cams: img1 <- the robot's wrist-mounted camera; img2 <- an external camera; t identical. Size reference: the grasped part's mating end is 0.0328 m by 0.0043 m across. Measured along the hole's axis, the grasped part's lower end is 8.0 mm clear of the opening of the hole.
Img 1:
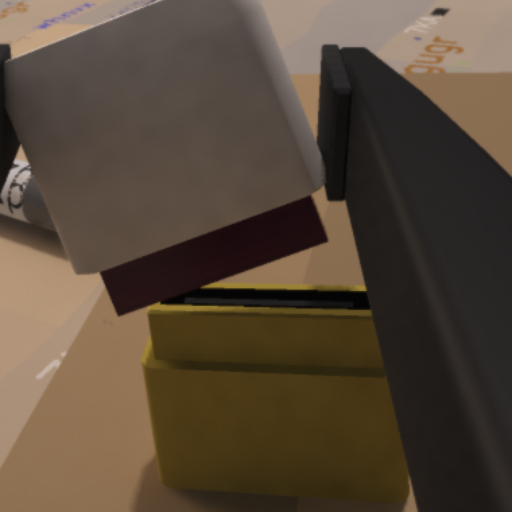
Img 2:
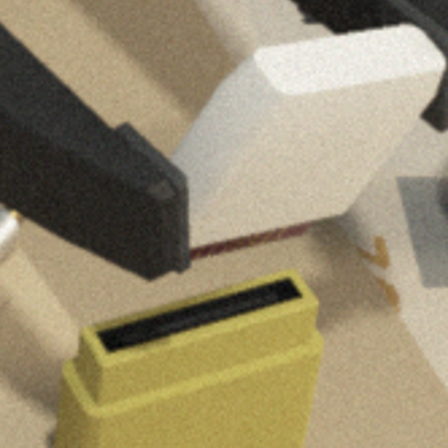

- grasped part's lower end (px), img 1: [222, 274]
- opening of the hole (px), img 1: [266, 298]
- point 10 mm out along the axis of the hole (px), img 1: [261, 241]
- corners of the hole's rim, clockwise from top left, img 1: [166, 286], [376, 291], [376, 310], [159, 304]
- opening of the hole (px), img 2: [200, 314]
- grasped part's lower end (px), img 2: [219, 242]
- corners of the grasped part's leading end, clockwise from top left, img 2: [131, 249], [287, 214], [302, 235], [146, 272]
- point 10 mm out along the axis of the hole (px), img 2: [207, 267]
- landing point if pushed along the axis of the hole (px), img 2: [213, 279]
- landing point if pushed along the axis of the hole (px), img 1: [228, 320]
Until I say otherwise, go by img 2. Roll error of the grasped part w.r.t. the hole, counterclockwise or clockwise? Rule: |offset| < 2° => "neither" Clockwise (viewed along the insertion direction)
counterclockwise
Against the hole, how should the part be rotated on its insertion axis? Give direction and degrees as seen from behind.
Clockwise 10°
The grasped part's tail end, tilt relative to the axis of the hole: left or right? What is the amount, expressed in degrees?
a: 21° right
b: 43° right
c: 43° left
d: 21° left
a
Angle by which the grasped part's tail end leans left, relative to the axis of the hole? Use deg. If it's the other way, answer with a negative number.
-21
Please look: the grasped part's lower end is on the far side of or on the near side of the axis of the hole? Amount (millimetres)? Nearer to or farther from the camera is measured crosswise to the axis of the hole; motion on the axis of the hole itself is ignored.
far side, 7.6 mm
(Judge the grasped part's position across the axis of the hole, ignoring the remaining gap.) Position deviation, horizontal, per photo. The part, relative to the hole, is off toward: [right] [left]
Right
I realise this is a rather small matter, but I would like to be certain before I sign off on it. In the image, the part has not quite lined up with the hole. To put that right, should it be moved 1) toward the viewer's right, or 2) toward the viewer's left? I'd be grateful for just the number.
2
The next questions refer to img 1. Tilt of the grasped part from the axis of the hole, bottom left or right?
right
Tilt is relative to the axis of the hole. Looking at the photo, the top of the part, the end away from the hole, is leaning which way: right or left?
left
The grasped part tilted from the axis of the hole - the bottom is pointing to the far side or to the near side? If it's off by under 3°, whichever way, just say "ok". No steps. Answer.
near side
